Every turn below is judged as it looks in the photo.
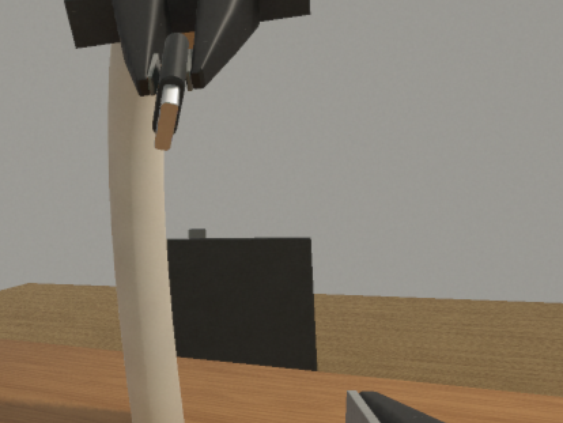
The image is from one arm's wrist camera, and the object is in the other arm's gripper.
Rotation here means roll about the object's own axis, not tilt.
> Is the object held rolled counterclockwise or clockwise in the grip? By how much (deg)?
Clockwise, 19°
